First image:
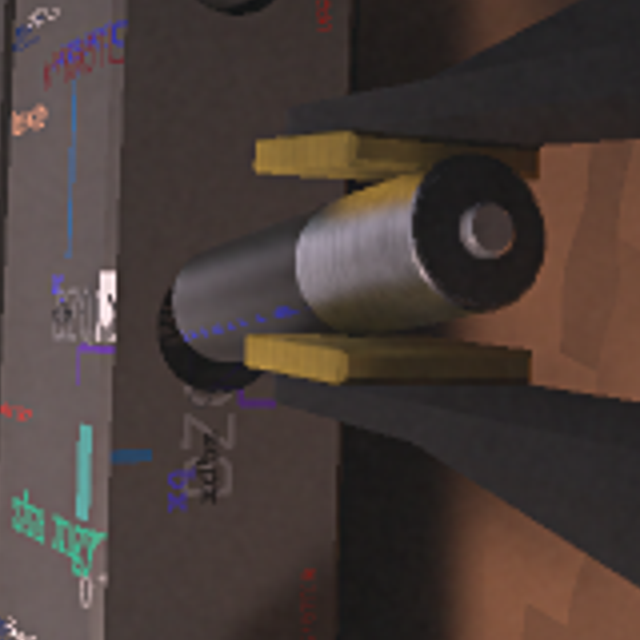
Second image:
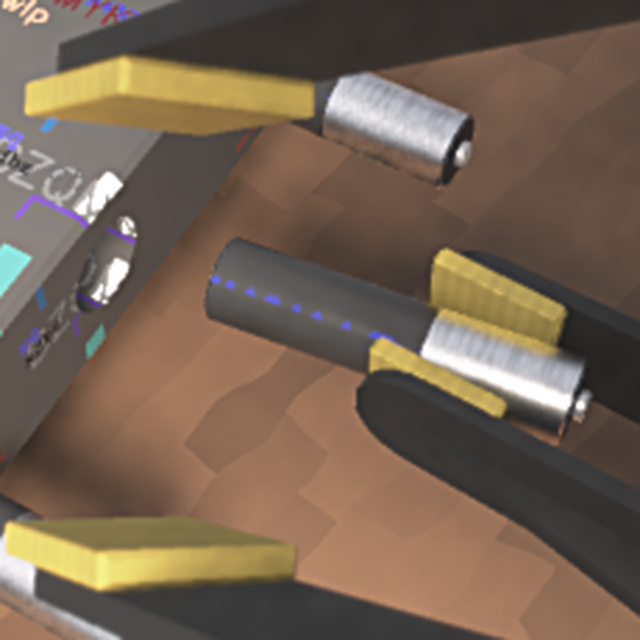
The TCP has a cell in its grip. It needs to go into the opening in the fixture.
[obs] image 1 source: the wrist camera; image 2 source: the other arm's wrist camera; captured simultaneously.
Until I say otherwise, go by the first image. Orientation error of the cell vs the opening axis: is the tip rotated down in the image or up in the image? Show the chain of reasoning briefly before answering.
Tip at (227, 303)
30 mm back along its center line: (382, 259)
If it were straight, that would be at (385, 306)
The difference has a component of 46.5 px up in the image
At about 13.77 px/mm, that's 46.5 / 13.77 = 3.4 mm
Its tail end leans asin(3.4 / 30) = 7° that way, so its tip points down in the image
So: down

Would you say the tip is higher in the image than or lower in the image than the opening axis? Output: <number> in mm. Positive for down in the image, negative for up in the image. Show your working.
Tip at (227, 303), opening at (220, 327)
Gap along the axis ≈ 15.8 mm
Pushed straight in, it lands at (165, 303)
Its miss has a component of 22.4 px up in the image
Scale that way ≈ 10.1 px/mm
Offset = 22.4 / 10.1 = 2.2 mm
So: -2.2

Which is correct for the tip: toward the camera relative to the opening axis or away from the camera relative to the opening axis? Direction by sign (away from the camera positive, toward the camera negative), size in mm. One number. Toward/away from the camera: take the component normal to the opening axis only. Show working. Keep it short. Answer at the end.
The first image: tip at (227, 303), opening at (220, 327)
The second image: tip at (221, 277), opening at (106, 265)
Let g be the gap along the axis, d the offset away from the first image's camera, and s the offset downward in the first image
s ≈ -2.2 mm
In the first image it looks 0.4 mm out along the axis: 0.37 g + 0.93 d + 0.02 s = 0.4
In the second image it looks 13.0 mm out along the axis: 0.92 g + 0.33 d - 0.19 s = 13.0
Solving: g = 15.8 mm, d = -5.8 mm
So: -5.8

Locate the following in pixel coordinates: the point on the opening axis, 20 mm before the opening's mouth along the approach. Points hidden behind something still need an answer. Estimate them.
(306, 331)

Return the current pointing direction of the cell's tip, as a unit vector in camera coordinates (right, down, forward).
[-0.49, 0.16, 0.86]

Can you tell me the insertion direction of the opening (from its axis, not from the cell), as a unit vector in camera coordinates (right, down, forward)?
[-0.50, 0.04, 0.87]

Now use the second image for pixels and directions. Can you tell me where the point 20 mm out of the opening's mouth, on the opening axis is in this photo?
(242, 332)

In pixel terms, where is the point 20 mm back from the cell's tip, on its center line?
(376, 332)

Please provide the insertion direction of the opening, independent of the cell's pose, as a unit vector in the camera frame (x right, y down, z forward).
[-0.85, -0.41, 0.33]

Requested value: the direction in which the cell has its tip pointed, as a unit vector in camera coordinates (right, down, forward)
[-0.90, -0.32, 0.28]

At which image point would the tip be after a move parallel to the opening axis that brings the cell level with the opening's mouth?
(112, 225)
